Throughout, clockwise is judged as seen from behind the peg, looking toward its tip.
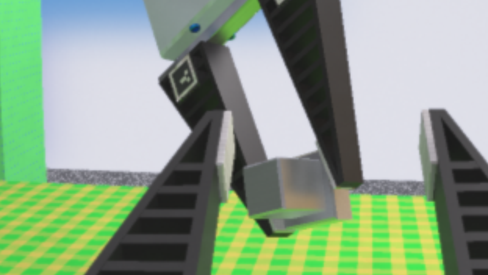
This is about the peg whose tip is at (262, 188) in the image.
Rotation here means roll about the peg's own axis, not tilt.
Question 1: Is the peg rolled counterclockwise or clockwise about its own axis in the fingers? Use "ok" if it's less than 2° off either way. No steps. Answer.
counterclockwise
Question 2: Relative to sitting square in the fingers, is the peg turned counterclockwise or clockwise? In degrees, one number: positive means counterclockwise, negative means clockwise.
18.6
